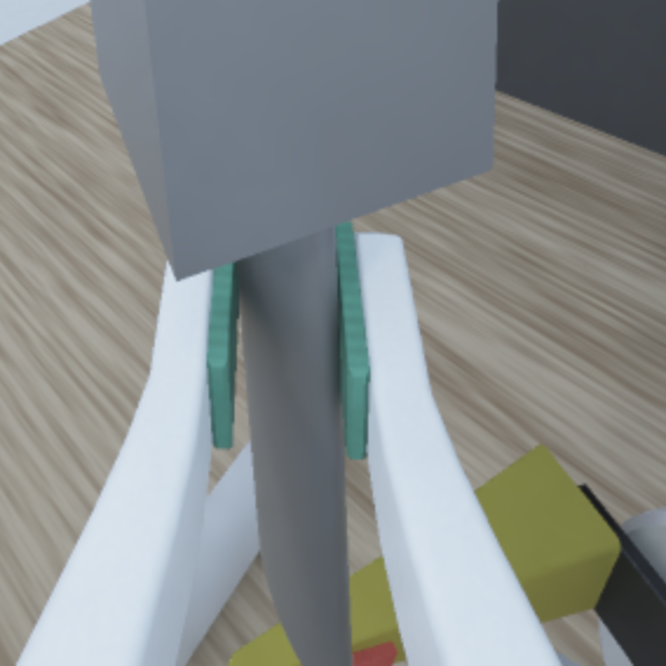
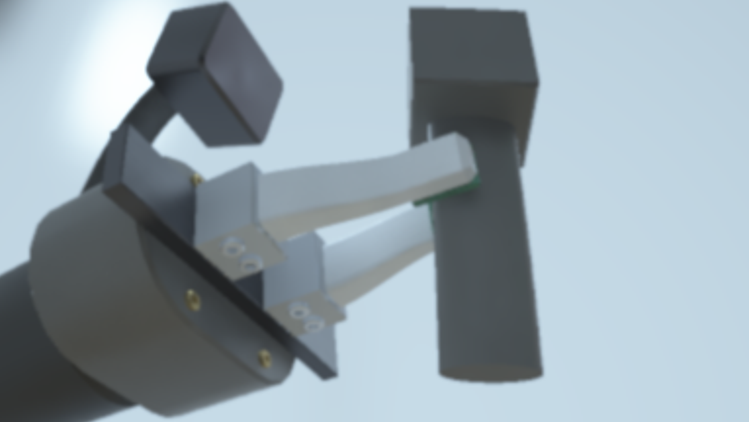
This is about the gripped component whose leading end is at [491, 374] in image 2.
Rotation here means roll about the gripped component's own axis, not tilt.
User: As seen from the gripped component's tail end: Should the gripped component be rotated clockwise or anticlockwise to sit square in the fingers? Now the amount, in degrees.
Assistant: 24.6° clockwise
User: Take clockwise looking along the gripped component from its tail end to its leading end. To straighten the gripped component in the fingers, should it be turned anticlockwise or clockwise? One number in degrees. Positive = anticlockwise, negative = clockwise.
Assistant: -24.6
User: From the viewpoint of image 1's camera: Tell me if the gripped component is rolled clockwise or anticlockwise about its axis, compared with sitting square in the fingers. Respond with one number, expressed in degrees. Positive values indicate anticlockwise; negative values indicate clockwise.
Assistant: 24.6
